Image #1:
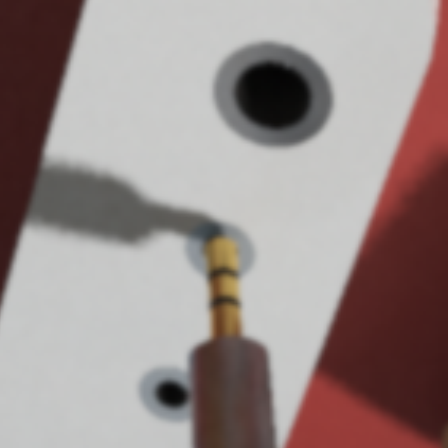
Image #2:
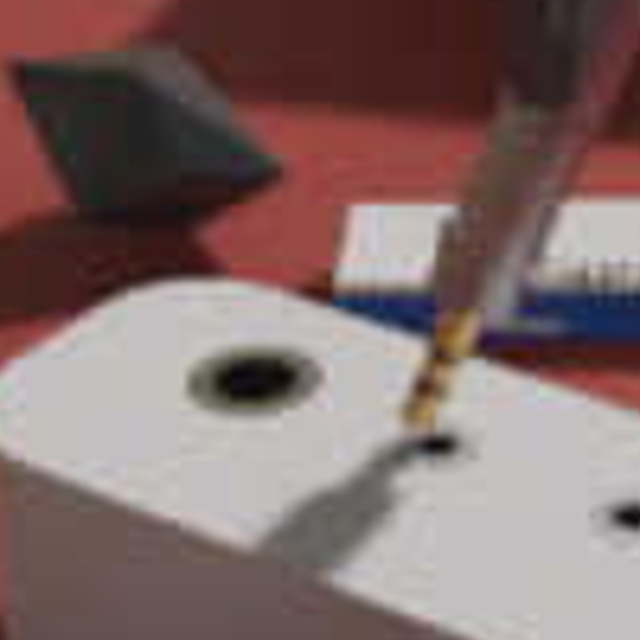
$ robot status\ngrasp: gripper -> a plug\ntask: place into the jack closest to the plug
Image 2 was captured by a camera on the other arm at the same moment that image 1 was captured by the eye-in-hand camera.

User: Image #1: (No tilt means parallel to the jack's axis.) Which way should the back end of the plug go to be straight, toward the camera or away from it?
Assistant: Toward the camera, by 18°.
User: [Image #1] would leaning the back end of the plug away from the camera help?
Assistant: no
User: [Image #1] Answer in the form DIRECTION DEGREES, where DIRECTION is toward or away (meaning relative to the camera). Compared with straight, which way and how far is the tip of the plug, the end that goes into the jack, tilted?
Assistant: toward 18
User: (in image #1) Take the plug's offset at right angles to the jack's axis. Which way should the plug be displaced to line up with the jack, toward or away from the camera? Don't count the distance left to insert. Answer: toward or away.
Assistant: away
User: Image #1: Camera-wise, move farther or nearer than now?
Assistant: Farther
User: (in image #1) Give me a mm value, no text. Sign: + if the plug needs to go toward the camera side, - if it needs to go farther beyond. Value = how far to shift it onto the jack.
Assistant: -2
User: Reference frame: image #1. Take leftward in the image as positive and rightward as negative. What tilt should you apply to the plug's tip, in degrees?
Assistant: -16°
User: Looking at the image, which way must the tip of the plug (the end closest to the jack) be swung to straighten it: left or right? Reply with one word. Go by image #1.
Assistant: right
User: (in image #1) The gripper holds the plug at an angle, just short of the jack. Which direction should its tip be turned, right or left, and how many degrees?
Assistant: Right, 16 degrees
